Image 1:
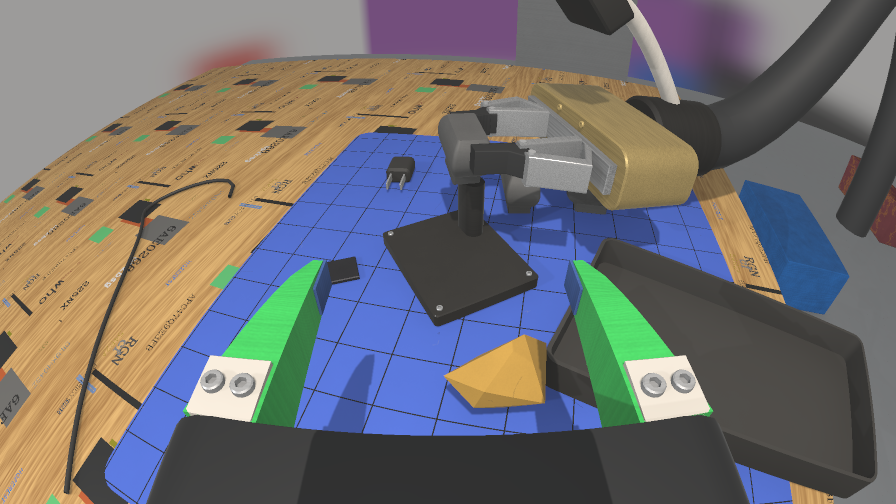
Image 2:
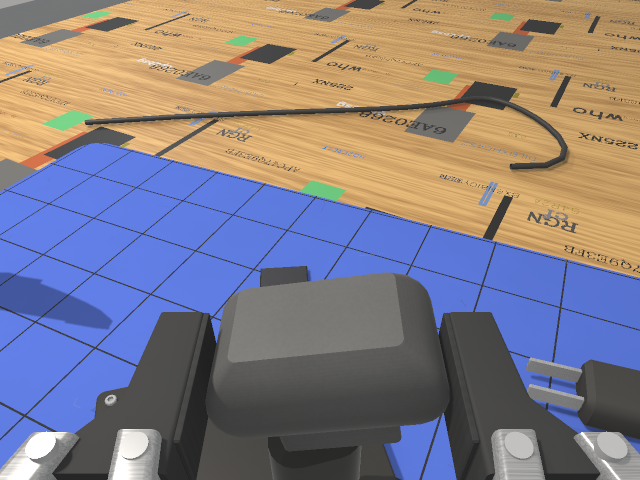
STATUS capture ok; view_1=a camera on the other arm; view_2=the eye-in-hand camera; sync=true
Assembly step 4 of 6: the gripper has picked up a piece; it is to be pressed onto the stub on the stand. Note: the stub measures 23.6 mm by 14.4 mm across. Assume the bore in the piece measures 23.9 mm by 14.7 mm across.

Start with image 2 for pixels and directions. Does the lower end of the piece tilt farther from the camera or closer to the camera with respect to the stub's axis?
farther

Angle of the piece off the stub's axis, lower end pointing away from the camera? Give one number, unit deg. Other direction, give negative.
3

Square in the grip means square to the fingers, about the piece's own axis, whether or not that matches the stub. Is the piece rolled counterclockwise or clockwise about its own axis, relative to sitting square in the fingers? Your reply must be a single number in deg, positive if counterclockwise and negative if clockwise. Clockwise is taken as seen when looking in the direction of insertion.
0

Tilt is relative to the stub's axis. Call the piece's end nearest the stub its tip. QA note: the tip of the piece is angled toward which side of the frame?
Right

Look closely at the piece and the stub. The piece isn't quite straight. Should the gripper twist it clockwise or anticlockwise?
anticlockwise

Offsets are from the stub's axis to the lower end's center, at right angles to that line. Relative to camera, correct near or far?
Near

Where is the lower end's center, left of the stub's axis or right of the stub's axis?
right

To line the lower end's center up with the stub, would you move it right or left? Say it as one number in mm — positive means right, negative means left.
-6.6
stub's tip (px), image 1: (471, 178)
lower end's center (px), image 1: (461, 171)
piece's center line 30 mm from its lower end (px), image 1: (465, 135)
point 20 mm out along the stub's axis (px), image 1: (471, 152)
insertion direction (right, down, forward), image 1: [0.02, 0.77, 0.64]
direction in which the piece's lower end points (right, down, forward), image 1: [-0.06, 0.67, 0.74]
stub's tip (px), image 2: (315, 435)
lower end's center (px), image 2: (341, 411)
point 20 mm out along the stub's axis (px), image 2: (313, 387)
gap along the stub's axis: 2.7 mm
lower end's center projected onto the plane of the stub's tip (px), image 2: (341, 417)
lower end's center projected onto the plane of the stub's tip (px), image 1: (461, 175)

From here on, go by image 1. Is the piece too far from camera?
Yes

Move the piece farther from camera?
No

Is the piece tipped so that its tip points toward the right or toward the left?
Its tip points toward the left.

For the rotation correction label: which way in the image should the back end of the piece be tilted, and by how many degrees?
Left, 5°
